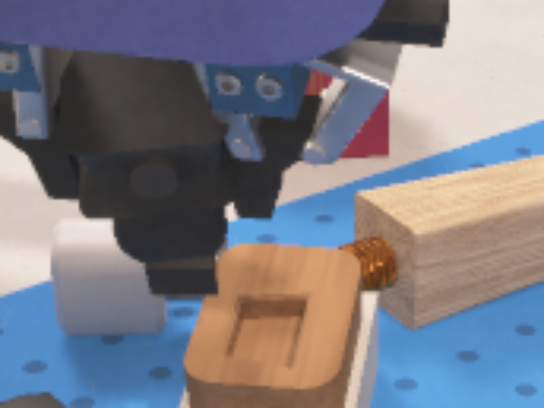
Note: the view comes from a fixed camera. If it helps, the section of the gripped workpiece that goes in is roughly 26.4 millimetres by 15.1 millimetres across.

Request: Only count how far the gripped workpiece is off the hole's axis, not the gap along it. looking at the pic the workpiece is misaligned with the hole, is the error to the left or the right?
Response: to the left
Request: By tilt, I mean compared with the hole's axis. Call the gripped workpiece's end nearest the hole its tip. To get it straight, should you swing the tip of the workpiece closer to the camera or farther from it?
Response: closer
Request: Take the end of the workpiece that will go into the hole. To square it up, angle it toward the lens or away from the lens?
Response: Toward the lens
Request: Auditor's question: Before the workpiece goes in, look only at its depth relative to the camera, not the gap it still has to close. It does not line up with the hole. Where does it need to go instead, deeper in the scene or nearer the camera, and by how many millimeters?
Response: Nearer the camera, 11.6 mm
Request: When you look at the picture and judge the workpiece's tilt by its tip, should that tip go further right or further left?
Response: The tip should go further left.
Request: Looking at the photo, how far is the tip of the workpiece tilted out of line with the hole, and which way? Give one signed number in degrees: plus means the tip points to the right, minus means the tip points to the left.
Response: 4°
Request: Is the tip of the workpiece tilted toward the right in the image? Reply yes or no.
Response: yes
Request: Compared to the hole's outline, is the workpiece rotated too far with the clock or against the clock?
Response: against
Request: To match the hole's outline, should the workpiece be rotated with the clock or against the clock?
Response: with
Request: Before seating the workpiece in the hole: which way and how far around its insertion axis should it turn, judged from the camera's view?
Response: clockwise 14°
